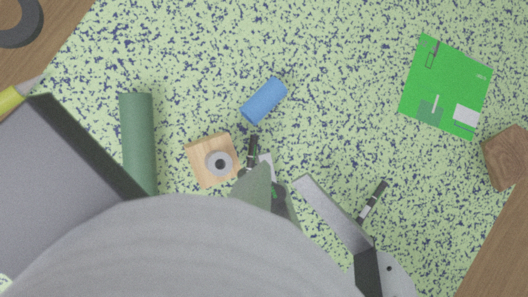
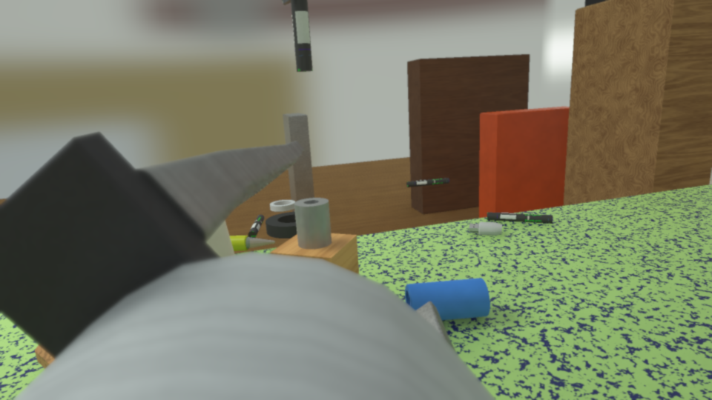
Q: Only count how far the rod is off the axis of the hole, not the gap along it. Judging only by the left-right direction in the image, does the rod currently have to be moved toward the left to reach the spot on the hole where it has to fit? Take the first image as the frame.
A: Yes
